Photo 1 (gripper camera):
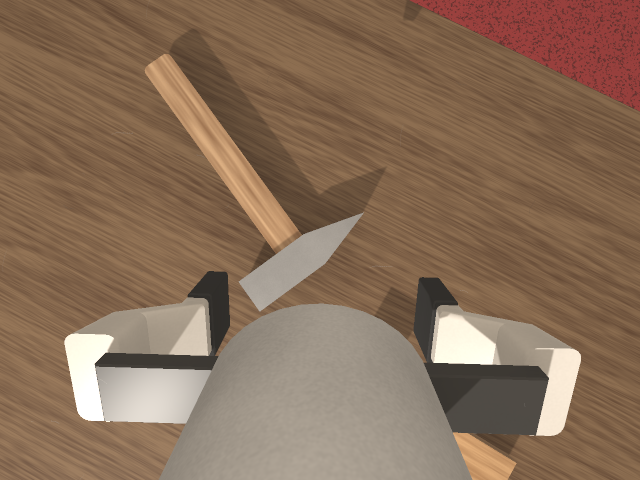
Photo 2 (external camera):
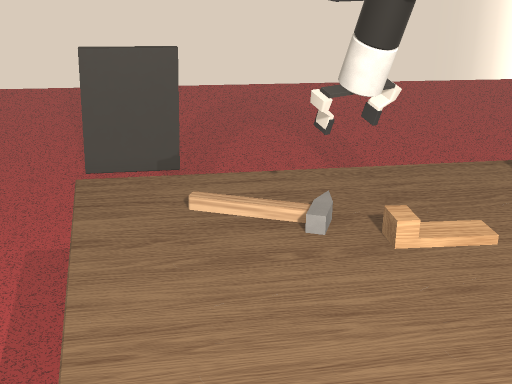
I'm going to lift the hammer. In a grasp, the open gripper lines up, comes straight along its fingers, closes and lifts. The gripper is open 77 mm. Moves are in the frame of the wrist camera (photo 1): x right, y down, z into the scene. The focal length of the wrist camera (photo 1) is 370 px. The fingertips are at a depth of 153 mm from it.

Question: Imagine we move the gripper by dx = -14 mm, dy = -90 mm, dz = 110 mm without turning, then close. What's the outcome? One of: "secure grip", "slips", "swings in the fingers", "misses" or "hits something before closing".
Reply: misses
